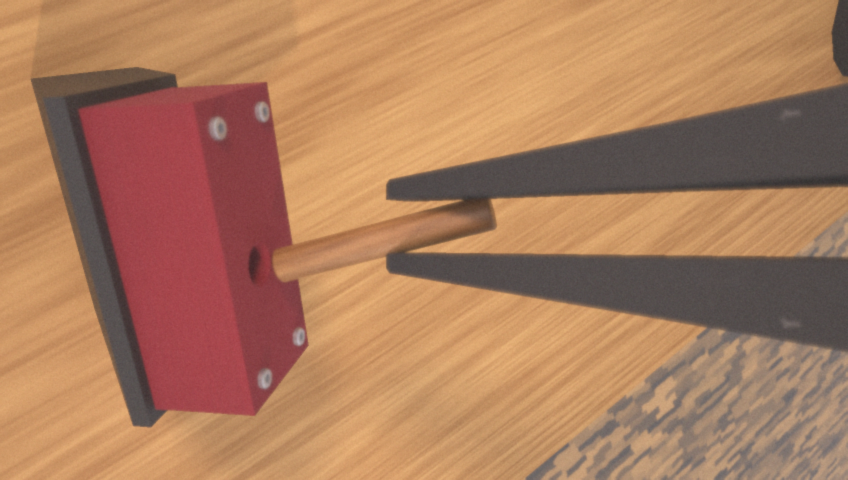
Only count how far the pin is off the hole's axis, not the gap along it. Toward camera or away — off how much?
3 mm away from the camera.
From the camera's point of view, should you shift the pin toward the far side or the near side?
The near side
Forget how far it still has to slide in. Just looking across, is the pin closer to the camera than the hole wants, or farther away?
farther away
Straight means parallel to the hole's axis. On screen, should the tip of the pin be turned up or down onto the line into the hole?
up
